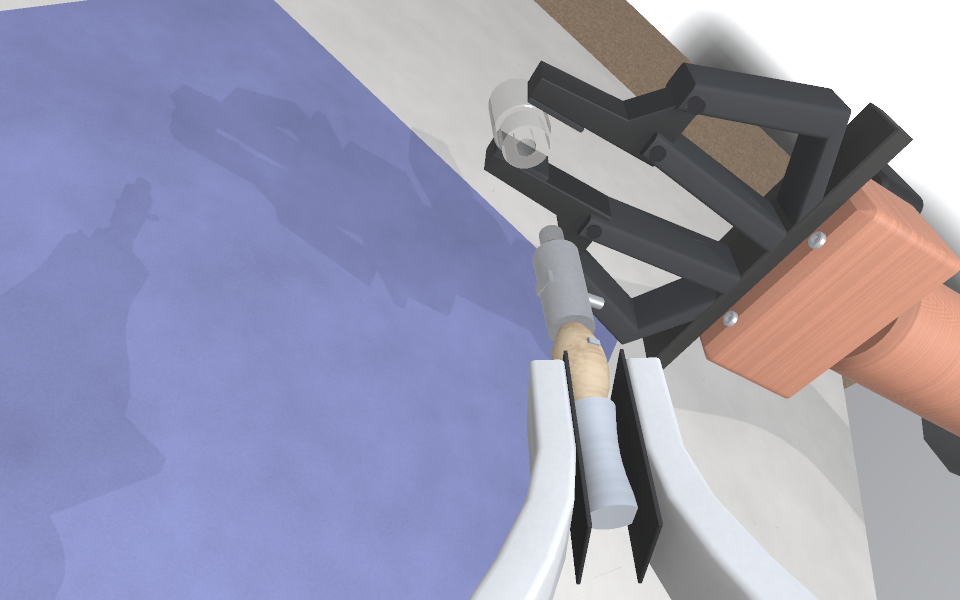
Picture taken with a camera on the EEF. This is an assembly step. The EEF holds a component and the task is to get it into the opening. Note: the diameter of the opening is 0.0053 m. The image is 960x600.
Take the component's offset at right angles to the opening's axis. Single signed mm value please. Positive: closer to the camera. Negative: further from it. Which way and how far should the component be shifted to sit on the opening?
-3.0

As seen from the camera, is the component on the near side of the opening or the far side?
near

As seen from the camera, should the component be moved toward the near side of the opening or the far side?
far

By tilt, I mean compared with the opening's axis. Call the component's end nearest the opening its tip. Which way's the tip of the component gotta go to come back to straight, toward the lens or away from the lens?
Away

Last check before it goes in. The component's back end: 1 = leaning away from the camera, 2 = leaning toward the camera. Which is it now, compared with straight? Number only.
1

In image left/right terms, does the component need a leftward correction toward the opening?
Yes

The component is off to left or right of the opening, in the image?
Right

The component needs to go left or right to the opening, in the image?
Left
